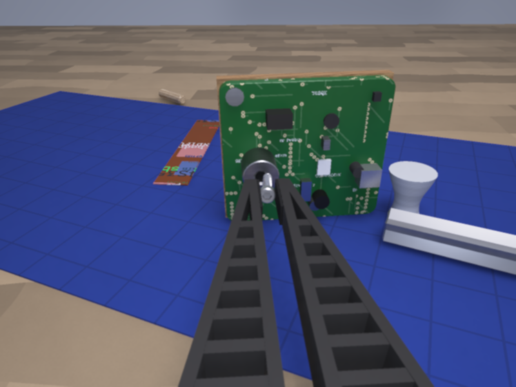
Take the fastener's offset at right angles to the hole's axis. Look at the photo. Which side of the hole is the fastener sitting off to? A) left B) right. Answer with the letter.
B
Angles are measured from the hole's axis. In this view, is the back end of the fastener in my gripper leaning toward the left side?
Yes
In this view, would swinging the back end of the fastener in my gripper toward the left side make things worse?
Yes
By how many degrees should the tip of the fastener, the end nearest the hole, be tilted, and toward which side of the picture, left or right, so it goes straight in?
4.5° to the left
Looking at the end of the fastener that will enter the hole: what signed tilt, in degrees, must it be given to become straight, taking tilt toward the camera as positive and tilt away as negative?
11.5°
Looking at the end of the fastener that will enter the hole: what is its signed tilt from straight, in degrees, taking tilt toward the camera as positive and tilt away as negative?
-11.5°
